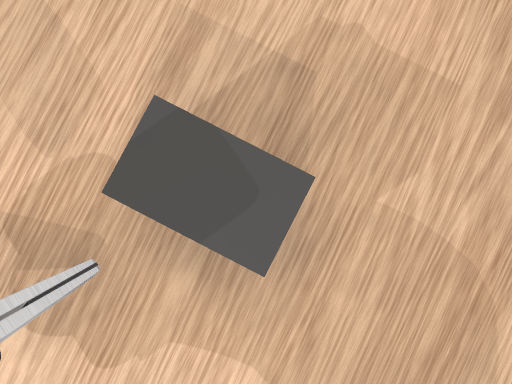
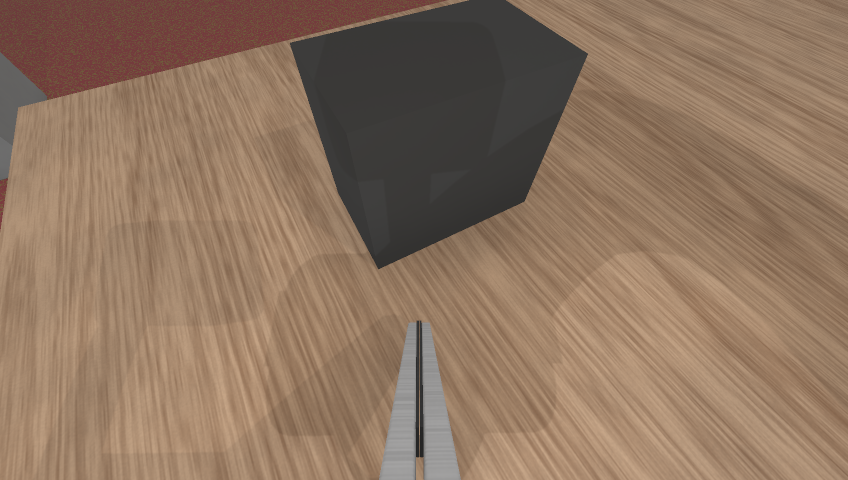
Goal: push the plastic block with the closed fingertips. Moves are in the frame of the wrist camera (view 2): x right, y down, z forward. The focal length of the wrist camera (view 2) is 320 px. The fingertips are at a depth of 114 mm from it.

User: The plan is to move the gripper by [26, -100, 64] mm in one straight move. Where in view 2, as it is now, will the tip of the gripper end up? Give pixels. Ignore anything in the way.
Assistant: [467, 119]

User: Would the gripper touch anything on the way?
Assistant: Yes

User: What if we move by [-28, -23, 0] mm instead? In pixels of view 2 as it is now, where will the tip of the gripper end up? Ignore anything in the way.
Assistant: [340, 268]

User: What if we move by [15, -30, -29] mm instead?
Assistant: [472, 249]

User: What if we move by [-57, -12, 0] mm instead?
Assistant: [259, 298]
